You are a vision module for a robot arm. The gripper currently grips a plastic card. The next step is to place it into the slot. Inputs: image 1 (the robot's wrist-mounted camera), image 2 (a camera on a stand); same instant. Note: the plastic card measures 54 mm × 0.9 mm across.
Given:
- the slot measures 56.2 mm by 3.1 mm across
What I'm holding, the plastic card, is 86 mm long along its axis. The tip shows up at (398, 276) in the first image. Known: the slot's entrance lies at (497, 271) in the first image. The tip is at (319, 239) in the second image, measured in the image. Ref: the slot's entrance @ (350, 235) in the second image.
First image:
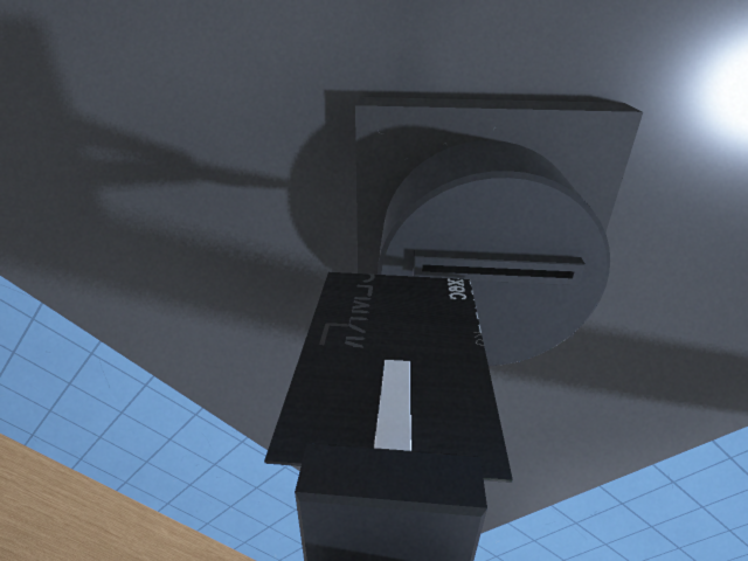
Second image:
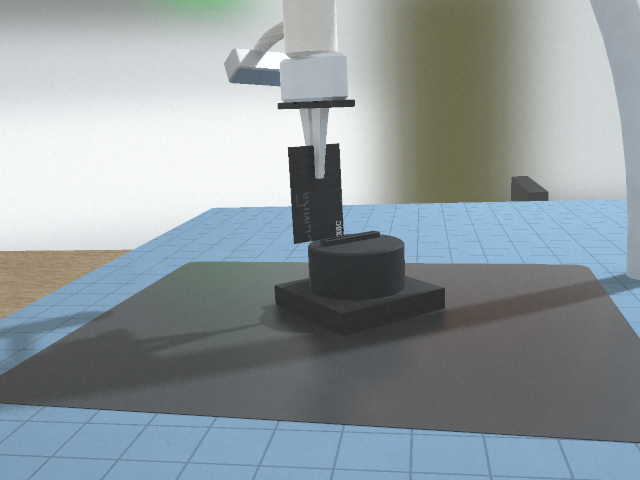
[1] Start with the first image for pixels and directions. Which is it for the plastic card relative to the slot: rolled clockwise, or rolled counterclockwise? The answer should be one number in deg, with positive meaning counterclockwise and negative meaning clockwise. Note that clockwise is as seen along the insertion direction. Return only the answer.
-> 0
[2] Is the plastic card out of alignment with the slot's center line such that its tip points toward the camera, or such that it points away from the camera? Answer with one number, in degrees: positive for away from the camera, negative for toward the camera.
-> +1
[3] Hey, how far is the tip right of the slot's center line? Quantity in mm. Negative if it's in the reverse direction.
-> -37
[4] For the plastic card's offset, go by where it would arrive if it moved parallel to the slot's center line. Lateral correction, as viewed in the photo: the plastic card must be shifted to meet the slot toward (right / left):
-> Right
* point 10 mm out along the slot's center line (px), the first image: (501, 285)
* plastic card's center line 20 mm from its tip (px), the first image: (396, 305)
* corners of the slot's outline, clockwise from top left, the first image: (422, 264), (574, 271), (572, 278), (422, 271)
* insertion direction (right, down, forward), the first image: [0.08, -0.53, 0.84]
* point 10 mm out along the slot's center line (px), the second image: (350, 225)
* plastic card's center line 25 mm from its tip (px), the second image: (317, 212)
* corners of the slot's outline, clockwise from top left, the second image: (324, 239), (373, 231), (375, 231), (326, 240)
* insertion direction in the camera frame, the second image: [0.04, 0.98, 0.21]
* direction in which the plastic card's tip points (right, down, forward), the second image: [0.06, 0.98, 0.18]
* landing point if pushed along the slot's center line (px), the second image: (319, 241)
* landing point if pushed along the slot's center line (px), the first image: (398, 273)
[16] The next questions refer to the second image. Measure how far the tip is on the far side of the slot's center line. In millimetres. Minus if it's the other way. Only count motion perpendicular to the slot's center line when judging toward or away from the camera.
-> -23
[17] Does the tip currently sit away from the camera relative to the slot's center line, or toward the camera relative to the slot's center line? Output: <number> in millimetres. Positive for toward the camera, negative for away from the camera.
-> +23
